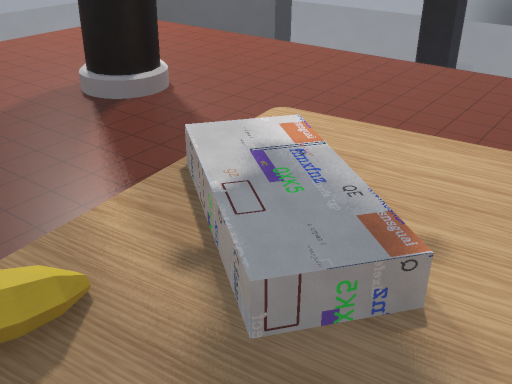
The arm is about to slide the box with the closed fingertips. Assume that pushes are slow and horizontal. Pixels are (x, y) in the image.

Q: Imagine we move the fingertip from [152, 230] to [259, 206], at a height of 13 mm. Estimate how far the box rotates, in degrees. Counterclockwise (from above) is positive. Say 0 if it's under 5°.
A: 0
